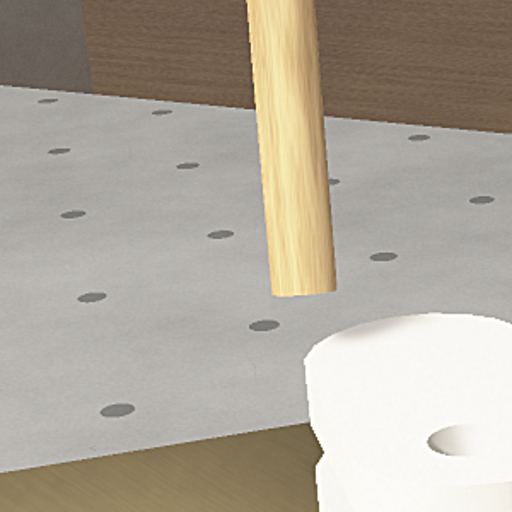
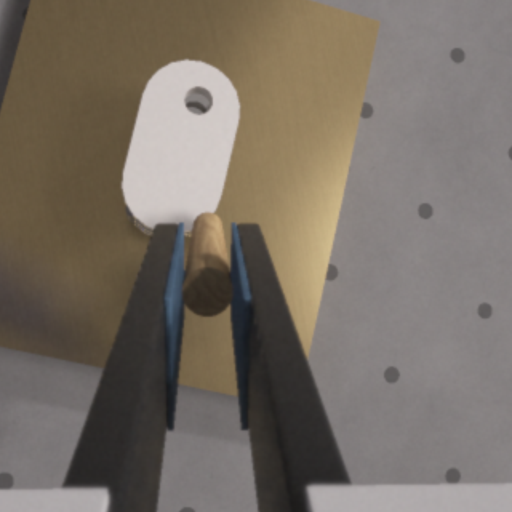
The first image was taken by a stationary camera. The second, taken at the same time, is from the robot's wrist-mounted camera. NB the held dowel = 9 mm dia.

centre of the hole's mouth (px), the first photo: (465, 439)
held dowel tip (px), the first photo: (304, 292)
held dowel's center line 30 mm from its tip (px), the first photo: (286, 71)
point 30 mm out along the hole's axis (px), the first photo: (450, 201)
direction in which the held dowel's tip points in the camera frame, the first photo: [0.06, 0.99, 0.15]
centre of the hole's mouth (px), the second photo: (198, 100)
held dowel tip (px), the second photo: (207, 226)
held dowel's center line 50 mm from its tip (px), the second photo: (207, 259)
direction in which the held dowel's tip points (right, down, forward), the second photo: [-0.03, -0.17, 0.99]
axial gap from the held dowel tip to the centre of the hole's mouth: 7.3 mm
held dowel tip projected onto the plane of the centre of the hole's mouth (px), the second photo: (204, 228)
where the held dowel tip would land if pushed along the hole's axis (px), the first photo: (309, 340)
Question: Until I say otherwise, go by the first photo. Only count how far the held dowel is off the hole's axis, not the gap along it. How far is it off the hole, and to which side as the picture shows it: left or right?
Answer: 19.0 mm to the left
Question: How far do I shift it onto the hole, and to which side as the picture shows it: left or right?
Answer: 19.0 mm to the right
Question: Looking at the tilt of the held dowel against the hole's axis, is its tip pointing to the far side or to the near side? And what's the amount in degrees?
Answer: near side, 15°
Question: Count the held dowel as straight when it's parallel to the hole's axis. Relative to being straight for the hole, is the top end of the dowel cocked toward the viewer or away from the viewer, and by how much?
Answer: Away from the viewer, 15°
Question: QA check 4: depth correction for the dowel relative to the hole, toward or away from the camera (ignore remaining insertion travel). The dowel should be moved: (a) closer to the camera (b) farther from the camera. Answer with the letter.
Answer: a
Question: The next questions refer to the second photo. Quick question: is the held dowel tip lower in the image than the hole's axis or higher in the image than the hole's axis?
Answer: lower
